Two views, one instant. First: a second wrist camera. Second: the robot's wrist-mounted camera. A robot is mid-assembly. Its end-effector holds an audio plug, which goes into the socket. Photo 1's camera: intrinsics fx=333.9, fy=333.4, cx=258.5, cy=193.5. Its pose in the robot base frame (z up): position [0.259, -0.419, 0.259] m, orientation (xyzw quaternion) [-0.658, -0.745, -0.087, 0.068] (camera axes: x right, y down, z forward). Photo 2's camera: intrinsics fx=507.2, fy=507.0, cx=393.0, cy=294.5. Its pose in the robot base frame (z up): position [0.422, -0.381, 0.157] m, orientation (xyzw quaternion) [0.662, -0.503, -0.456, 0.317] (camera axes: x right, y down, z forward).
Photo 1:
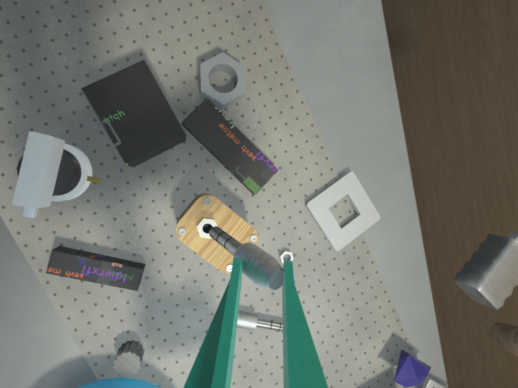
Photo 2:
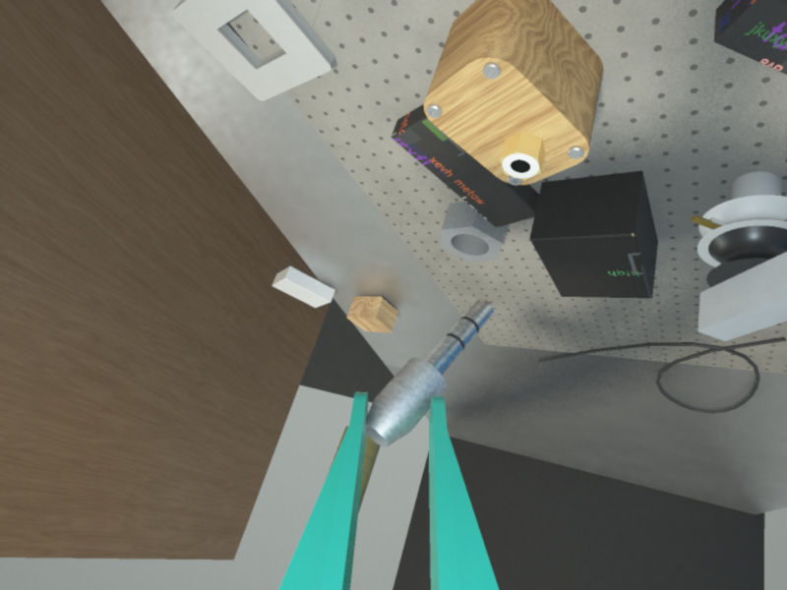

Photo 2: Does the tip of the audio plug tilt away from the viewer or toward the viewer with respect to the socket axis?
Away
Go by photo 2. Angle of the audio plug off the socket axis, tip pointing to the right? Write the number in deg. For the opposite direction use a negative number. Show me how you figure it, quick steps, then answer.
Tip at (486, 305)
50 mm back along its center line: (380, 429)
If it were straight, that would be at (445, 474)
The difference has a component of 71.4 px to the left
At about 3.91 px/mm, that's 71.4 / 3.91 = 18.3 mm
Its rear end leans asin(18.3 / 50) = 21° that way, so its tip points to the right
So: 21
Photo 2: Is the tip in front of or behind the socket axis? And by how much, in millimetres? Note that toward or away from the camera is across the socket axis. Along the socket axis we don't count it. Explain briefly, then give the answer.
Tip at (486, 305), socket at (520, 166)
Gap along the axis ≈ 49.1 mm
Pushed straight in, it lands at (517, 176)
Its miss has a component of 10.6 px away from the viewer
Scale that way ≈ 1.98 px/mm
Offset = 10.6 / 1.98 = 5.4 mm
So: 5.4 mm behind
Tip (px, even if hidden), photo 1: (213, 231)
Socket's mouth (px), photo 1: (207, 228)
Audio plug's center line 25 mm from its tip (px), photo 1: (239, 251)
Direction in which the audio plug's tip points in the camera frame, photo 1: [-0.56, -0.25, 0.79]
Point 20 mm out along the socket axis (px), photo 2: (508, 216)
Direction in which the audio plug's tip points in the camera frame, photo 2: [0.62, -0.61, 0.49]
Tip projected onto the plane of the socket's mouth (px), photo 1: (207, 220)
